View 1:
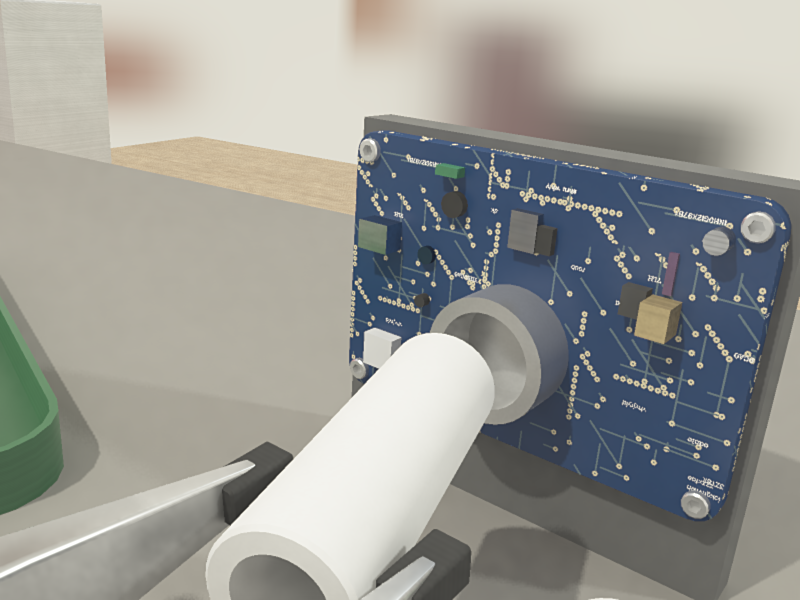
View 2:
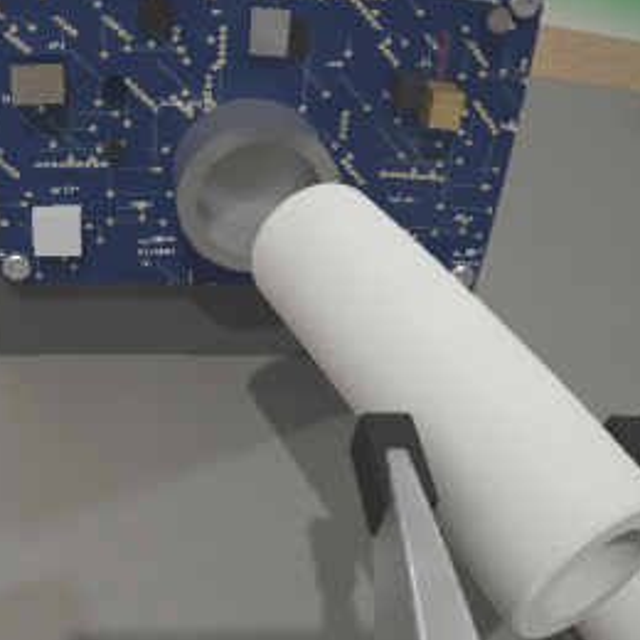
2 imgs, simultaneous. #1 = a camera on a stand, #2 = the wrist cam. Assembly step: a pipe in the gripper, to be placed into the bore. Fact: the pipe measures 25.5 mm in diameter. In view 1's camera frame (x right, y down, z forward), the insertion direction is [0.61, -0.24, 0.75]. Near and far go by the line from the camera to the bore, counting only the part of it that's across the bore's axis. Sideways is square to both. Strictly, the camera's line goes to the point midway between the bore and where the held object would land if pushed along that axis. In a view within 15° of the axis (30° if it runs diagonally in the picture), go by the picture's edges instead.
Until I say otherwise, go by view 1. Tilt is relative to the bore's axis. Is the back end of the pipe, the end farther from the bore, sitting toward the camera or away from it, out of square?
Toward the camera
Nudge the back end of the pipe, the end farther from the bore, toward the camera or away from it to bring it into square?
Away from it
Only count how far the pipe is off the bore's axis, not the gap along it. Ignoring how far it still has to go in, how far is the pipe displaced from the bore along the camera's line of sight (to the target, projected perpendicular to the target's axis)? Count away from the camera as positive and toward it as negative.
-7.3 mm
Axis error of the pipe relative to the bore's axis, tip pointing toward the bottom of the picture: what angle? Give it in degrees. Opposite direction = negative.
-12
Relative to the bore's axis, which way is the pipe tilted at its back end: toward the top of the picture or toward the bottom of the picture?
down
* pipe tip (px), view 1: (440, 385)
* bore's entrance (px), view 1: (481, 361)
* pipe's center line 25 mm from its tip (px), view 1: (402, 435)
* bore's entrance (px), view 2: (260, 201)
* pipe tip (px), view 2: (316, 247)
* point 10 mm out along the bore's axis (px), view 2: (268, 224)
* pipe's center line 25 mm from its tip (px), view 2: (391, 327)
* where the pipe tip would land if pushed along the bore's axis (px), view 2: (289, 181)
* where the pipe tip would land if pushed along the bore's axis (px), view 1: (501, 351)
